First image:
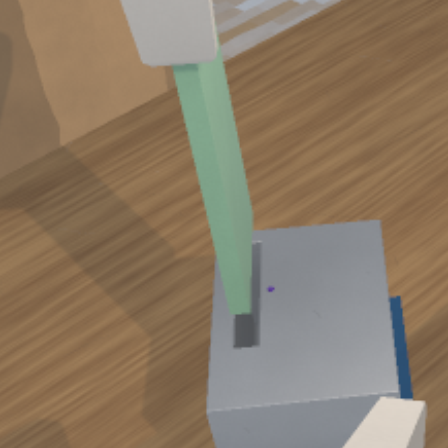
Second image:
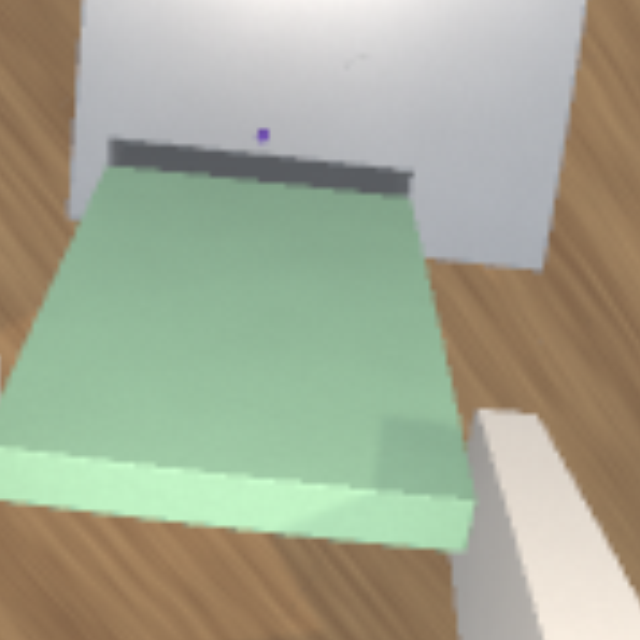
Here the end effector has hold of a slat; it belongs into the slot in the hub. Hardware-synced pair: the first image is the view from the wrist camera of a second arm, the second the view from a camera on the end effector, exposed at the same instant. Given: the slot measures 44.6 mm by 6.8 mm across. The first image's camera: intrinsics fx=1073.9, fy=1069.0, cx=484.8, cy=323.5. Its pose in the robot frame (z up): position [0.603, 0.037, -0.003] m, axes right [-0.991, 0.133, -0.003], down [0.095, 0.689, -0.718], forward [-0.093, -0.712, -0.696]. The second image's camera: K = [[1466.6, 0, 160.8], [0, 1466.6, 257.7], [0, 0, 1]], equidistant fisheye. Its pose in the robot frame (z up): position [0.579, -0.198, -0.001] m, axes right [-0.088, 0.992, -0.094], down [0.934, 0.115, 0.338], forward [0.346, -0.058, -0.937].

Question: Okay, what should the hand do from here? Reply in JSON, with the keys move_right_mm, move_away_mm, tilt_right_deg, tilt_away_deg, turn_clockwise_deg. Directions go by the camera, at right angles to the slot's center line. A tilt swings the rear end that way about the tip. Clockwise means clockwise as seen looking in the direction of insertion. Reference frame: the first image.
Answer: {"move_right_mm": -0.3, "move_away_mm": 0.1, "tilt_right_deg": 0, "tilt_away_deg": 0, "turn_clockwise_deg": 0}
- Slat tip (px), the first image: x=242, y=261
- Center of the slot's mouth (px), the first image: x=247, y=291
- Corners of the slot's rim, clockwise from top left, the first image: x=237, y=243, x=260, y=241, x=258, y=345, x=233, y=347
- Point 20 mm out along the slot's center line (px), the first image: x=236, y=237
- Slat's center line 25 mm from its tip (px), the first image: x=226, y=190
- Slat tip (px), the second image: x=256, y=198
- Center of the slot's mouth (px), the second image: x=258, y=177
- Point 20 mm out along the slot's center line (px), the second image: x=254, y=220
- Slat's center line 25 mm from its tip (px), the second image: x=250, y=258
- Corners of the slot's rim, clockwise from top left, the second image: x=111, y=140, x=410, y=172, x=404, y=216, x=108, y=183
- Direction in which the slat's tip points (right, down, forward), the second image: [0.09, -0.34, 0.94]
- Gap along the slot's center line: 11.3 mm
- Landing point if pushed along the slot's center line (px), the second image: x=258, y=176
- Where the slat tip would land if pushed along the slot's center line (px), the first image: x=248, y=291
